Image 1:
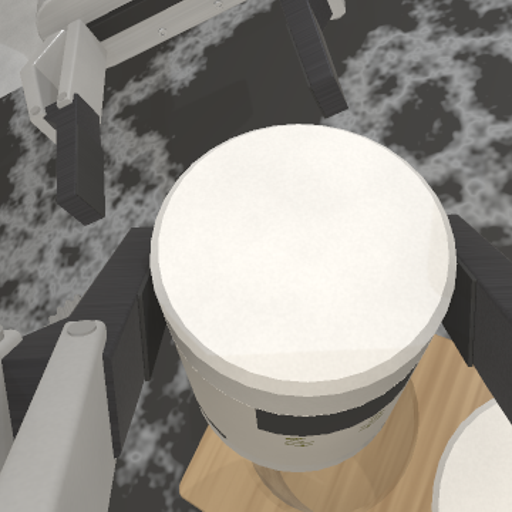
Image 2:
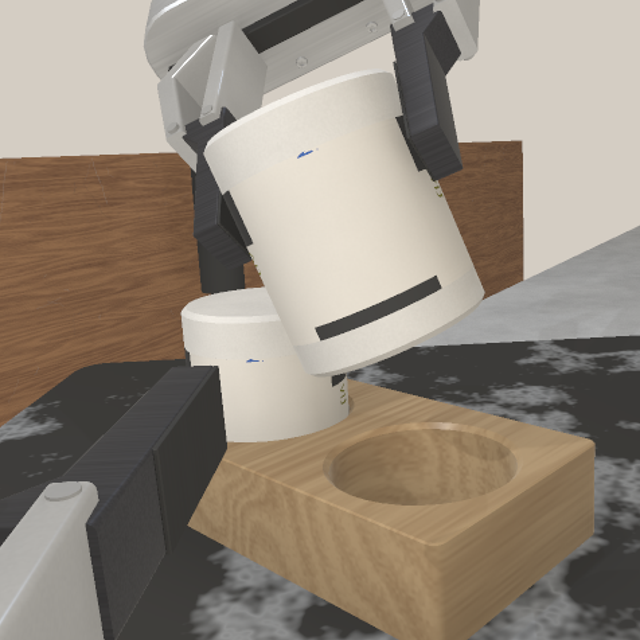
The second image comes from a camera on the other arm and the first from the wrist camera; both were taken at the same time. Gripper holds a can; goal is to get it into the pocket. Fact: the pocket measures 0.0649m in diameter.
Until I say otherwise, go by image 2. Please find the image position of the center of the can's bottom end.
(396, 335)
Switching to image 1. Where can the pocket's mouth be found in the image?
(323, 413)
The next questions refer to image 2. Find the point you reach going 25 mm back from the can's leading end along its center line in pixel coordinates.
(365, 265)
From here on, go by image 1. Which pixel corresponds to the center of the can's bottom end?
(294, 360)
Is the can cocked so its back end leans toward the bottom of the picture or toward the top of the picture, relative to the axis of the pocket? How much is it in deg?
2° up
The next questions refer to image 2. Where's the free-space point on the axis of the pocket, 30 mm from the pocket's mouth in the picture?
(419, 375)
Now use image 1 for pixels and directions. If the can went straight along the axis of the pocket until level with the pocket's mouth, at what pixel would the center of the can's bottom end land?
(337, 394)
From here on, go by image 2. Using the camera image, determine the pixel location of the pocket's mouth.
(423, 458)
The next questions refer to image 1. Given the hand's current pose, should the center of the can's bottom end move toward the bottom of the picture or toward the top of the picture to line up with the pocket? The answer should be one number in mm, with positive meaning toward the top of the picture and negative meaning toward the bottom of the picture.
-6.0
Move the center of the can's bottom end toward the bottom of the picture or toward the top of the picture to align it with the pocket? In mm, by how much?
6.0 mm down
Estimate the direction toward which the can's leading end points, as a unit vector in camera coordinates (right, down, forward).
[0.01, 0.58, 0.81]
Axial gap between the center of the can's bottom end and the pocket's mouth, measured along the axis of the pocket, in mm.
45.4 mm
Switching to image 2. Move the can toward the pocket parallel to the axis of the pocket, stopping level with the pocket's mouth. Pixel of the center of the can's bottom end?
(402, 464)
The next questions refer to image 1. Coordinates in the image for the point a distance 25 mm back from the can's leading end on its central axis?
(296, 331)
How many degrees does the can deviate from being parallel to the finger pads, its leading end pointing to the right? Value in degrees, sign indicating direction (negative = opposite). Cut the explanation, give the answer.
0
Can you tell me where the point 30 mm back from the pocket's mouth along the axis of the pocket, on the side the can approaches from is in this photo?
(295, 394)
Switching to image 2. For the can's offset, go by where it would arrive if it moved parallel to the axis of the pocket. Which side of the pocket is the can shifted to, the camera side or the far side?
The camera side, 4.4 mm.
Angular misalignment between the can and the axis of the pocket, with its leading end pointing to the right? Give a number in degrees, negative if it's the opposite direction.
+21
